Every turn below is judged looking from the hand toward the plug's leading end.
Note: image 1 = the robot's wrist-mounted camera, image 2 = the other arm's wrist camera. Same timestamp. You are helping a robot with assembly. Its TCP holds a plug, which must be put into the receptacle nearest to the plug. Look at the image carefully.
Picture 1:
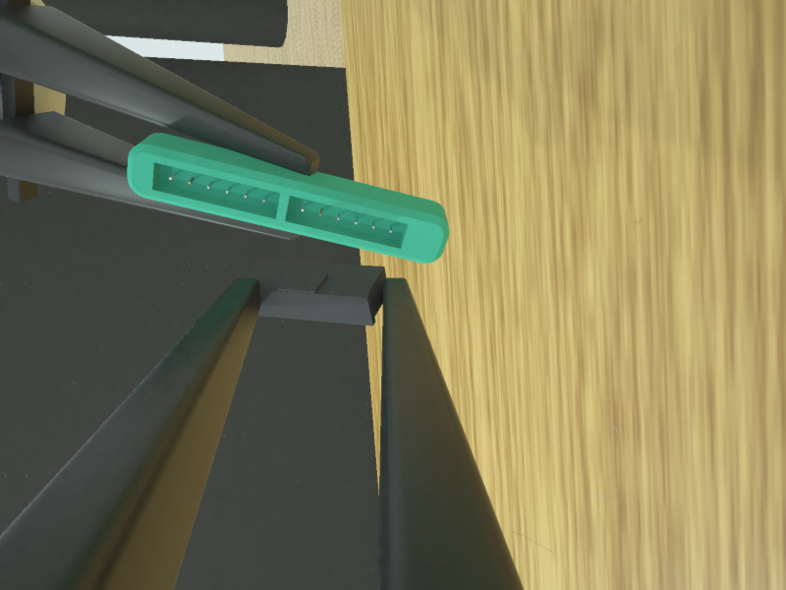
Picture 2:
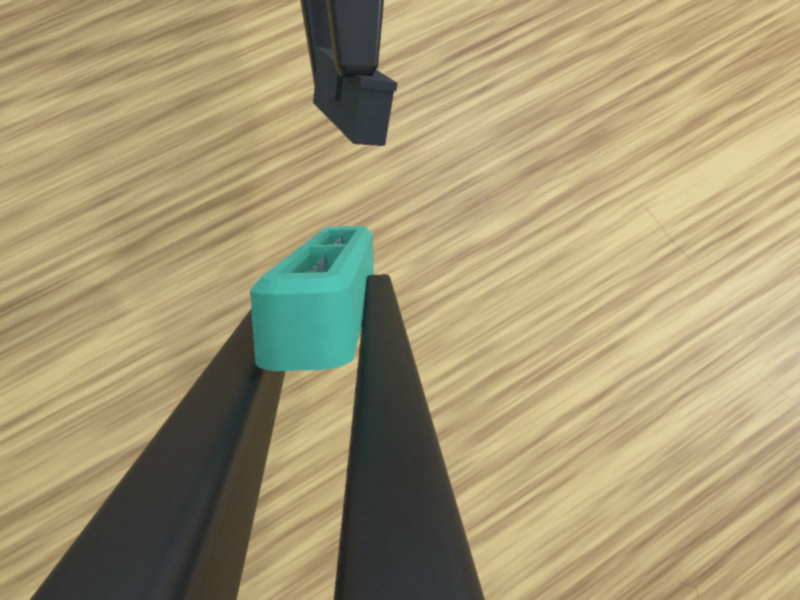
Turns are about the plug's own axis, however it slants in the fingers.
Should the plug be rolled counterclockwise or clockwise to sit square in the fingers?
Clockwise
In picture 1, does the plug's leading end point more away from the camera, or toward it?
Away
